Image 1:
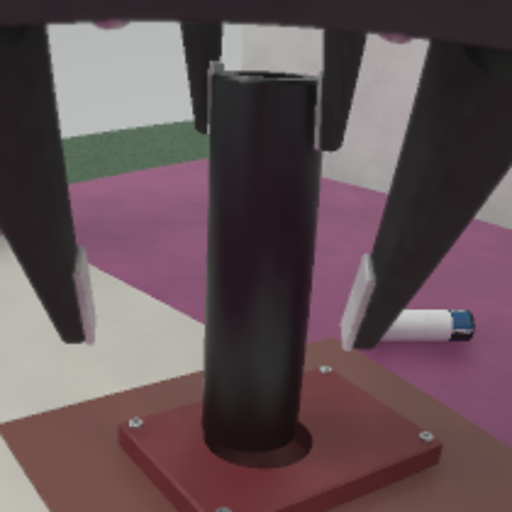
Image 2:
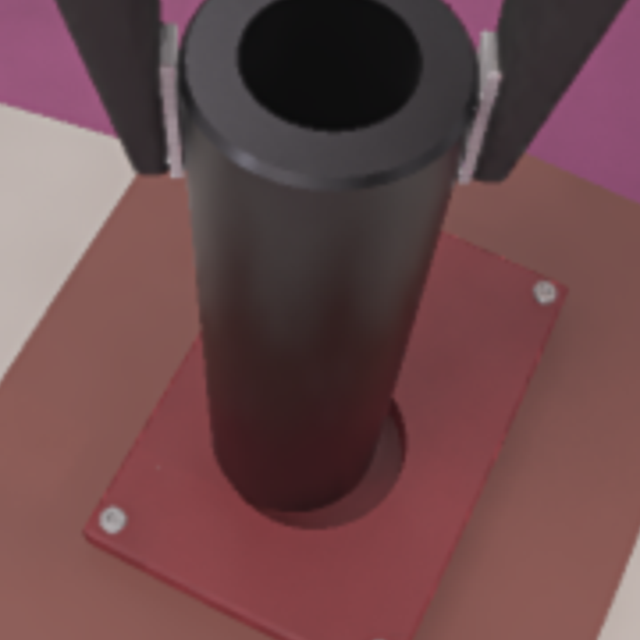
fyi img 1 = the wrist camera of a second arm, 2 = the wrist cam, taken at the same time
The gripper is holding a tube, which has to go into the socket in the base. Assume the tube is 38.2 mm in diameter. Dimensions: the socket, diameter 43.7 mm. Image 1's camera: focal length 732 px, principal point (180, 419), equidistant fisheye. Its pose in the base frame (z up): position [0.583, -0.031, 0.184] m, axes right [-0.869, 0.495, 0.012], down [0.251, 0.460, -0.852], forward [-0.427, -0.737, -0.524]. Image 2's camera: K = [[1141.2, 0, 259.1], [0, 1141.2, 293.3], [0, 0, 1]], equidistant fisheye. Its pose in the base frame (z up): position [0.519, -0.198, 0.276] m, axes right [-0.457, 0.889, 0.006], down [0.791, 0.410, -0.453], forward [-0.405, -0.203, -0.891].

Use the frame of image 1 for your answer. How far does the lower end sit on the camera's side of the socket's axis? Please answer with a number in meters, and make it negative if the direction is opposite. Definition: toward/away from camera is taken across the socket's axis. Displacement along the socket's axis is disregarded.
-0.0023

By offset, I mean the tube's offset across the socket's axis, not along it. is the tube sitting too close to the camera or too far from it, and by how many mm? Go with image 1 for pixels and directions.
too far from the camera, 2.3 mm

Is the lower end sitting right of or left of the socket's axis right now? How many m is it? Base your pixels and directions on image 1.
left, 0.0039 m
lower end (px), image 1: (249, 425)
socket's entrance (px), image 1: (258, 437)
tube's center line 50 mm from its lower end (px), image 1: (257, 309)
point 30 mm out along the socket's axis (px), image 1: (263, 370)
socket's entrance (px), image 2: (313, 439)
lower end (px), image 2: (294, 432)
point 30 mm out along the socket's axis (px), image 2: (320, 390)
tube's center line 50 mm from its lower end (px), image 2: (303, 341)
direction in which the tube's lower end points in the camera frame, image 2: [-0.01, 0.45, 0.89]
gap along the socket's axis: 0.0036 m
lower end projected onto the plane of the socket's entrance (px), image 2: (293, 437)
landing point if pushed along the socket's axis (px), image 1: (248, 433)

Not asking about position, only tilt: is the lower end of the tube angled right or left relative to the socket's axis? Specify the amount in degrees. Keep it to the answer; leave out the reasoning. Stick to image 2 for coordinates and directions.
0°
